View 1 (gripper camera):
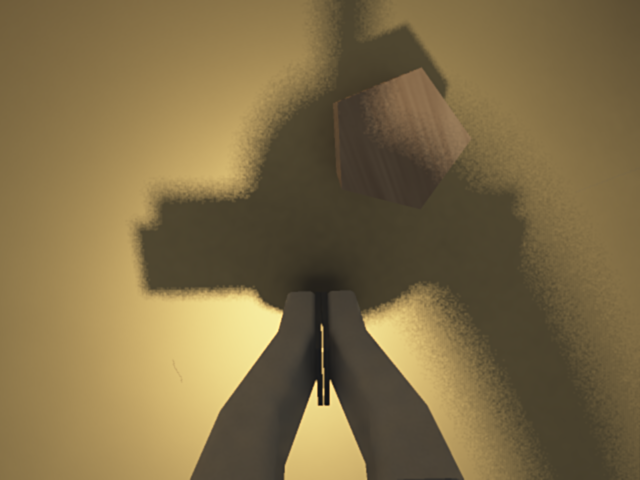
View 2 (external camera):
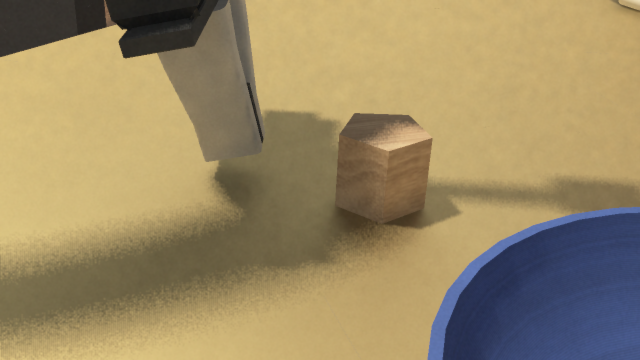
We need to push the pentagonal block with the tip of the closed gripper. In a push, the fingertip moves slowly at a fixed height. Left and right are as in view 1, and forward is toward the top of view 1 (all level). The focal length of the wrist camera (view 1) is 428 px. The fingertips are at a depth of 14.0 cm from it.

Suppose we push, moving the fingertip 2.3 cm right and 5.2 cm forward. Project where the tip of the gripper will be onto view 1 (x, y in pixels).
(401, 158)

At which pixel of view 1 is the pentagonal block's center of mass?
(388, 138)

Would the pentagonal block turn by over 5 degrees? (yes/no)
yes
